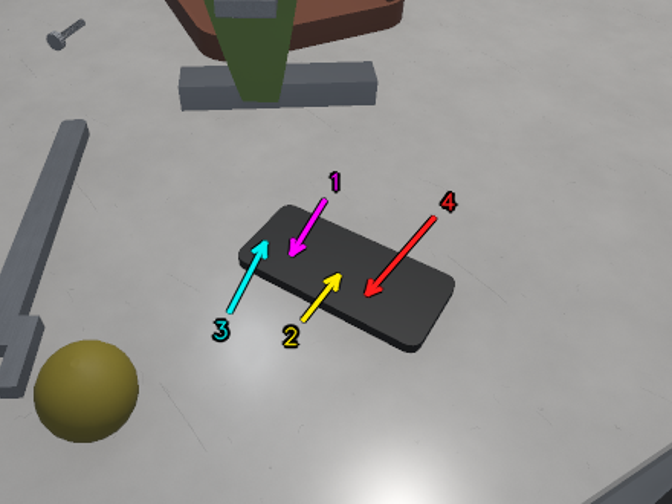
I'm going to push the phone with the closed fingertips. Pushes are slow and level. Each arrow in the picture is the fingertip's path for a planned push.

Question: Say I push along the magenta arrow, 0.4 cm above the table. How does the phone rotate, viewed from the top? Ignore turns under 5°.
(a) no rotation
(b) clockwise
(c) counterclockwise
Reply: c

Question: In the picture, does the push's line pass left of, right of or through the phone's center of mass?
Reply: Left of it

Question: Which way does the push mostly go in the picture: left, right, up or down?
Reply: down

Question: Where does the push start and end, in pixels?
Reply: From (324, 200) to (291, 253)
